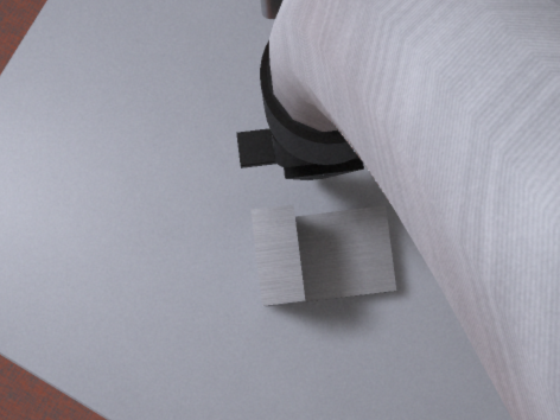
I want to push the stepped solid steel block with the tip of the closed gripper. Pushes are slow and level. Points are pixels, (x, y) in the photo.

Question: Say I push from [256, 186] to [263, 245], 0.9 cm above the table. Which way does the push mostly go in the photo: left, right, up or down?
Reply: down

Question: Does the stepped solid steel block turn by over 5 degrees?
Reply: Yes.
